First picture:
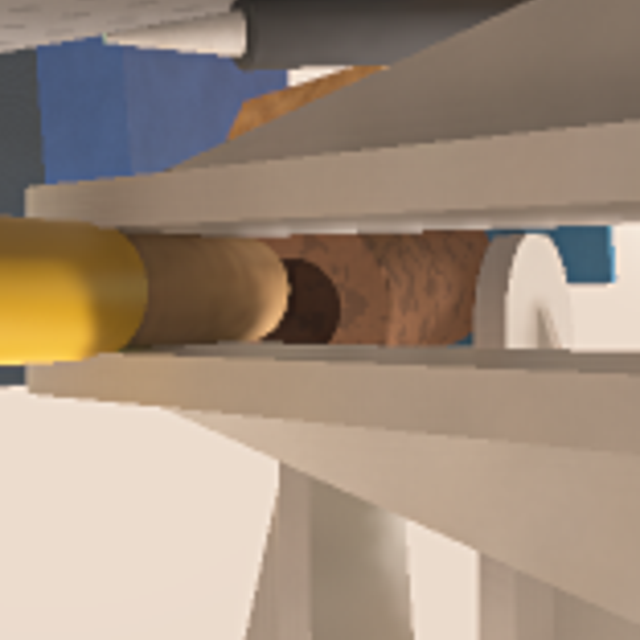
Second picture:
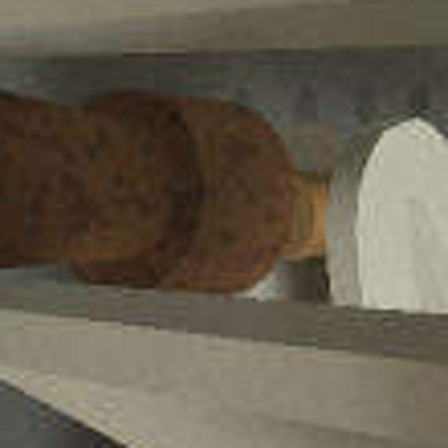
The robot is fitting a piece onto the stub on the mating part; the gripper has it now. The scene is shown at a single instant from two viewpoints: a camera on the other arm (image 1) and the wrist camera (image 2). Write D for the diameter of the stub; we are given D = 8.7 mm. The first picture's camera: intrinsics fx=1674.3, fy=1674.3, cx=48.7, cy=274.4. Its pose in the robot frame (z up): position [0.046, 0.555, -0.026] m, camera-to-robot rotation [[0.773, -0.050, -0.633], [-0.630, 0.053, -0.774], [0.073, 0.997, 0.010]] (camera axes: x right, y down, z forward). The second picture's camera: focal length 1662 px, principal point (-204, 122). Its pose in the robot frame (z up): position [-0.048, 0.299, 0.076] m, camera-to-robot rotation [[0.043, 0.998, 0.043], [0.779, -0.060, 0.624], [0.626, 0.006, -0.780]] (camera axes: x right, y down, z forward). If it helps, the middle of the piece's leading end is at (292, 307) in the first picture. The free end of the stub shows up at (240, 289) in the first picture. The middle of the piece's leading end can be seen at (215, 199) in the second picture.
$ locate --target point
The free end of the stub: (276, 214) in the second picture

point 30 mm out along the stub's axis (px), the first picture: (382, 288)
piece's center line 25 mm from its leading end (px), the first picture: (386, 283)
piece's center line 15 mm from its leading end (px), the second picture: (105, 189)
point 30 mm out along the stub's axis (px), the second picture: (86, 215)
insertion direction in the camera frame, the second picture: [0.74, 0.04, 0.67]
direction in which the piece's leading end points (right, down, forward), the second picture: [0.80, 0.09, 0.59]
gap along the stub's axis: 12.9 mm
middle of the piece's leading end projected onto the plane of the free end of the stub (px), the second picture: (291, 200)
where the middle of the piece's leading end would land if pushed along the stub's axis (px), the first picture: (225, 309)
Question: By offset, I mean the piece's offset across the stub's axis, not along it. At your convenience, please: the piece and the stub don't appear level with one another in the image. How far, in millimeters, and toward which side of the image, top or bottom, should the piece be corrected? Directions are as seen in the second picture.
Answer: Toward the bottom, 1.4 mm
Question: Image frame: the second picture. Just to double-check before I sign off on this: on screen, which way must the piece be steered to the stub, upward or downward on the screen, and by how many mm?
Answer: Downward, 1.4 mm
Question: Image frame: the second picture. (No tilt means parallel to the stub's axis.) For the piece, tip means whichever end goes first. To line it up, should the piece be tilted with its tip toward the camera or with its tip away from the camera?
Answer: Tilt it 5° with its tip away from the camera.
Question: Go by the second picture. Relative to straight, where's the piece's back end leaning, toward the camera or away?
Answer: It's leaning away from the camera.
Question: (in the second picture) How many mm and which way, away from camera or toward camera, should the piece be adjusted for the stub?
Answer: 1.7 mm away from the camera.
